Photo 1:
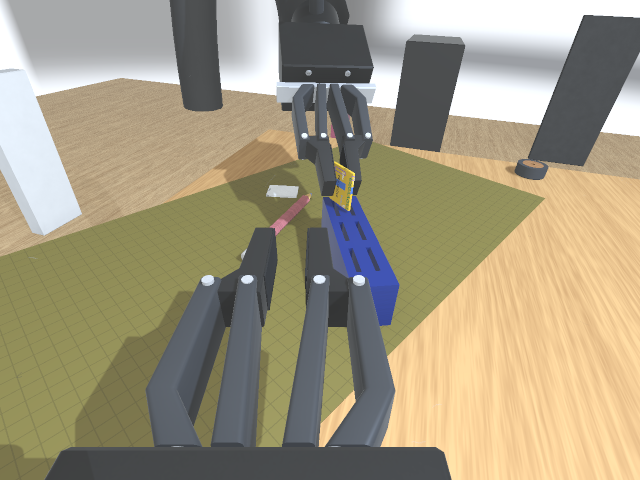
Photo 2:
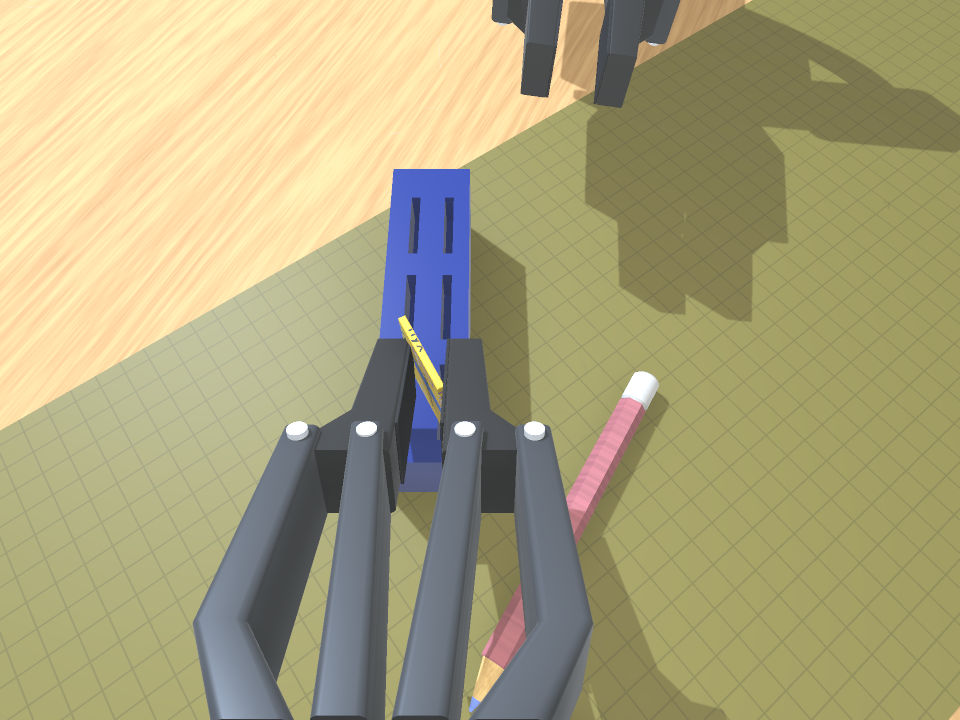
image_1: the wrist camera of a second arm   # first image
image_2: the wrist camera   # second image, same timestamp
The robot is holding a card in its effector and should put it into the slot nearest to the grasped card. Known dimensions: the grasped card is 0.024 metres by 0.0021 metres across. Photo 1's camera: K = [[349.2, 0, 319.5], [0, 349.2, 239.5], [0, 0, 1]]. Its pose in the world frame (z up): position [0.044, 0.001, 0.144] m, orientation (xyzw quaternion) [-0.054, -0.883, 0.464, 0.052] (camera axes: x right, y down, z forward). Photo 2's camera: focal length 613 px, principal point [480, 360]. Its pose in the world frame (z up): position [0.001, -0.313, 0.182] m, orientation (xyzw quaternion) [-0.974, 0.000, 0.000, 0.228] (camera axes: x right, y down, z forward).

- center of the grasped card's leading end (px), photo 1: [339, 204]
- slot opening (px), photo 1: [335, 208]
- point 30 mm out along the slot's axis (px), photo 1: [338, 173]
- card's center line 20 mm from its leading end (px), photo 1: [342, 181]
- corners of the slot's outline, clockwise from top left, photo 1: [330, 200], [334, 200], [340, 215], [336, 216]
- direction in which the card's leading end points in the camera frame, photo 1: [-0.07, 0.81, 0.58]
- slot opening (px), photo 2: [443, 401]
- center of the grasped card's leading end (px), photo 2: [432, 401]
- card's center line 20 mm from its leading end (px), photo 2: [425, 372]
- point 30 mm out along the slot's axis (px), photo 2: [437, 357]
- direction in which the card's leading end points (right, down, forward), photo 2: [0.02, 0.47, 0.88]
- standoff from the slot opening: 2.5 mm
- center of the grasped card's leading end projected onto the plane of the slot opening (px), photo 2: [432, 405]
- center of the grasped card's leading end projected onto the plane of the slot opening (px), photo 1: [339, 207]
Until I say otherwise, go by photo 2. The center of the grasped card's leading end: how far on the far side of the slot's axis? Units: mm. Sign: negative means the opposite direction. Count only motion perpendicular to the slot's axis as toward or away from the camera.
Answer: -0.8
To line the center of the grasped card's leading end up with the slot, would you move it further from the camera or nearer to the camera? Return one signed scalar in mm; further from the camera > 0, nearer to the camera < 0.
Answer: 0.8
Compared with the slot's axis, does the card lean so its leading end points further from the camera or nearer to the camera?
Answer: nearer
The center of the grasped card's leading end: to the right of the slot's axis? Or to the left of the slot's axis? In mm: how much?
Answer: 3.5 mm left
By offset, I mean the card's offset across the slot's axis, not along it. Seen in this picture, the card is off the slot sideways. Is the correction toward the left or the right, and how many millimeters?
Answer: Toward the right, 3.5 mm
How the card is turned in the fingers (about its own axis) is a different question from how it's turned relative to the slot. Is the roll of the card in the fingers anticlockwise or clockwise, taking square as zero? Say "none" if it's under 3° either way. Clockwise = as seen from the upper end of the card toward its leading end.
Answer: anticlockwise
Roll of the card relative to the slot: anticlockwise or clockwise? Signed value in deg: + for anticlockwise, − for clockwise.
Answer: 28
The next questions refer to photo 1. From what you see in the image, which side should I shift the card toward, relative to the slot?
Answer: The left
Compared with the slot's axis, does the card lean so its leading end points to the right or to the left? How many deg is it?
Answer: 2° left
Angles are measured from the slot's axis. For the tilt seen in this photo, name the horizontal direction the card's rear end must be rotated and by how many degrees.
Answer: Left, 2°
